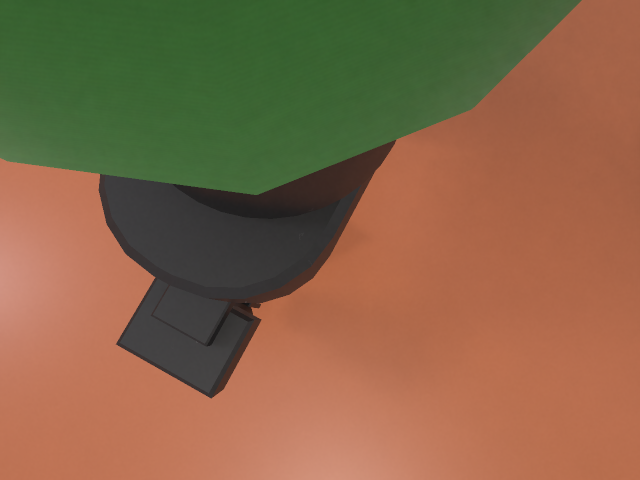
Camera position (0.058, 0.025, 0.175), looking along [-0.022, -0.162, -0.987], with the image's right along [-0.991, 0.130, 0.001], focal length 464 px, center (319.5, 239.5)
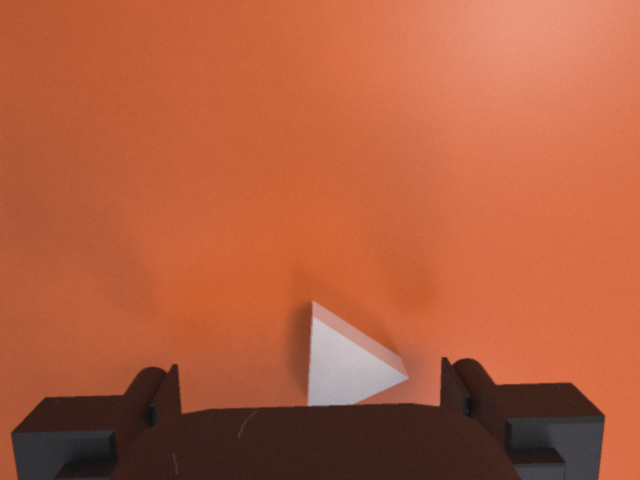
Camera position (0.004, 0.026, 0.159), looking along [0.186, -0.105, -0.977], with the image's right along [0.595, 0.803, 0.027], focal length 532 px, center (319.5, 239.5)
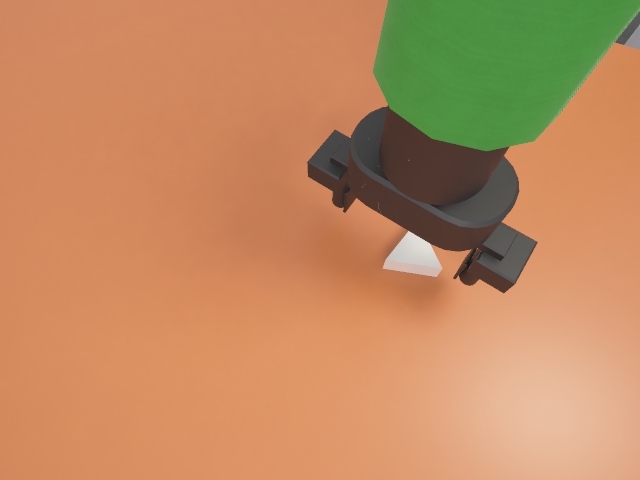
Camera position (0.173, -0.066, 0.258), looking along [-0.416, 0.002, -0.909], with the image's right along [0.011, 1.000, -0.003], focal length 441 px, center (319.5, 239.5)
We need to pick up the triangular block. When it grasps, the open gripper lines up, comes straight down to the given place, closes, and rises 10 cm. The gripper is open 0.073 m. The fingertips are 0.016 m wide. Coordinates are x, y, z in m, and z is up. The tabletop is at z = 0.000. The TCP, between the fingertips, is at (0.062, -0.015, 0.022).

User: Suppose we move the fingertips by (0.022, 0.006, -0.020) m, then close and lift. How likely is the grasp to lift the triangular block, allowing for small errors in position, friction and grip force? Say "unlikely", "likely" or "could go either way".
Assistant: could go either way

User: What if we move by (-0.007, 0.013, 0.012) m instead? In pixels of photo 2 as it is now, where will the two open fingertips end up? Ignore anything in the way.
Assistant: (191, 366) and (478, 358)
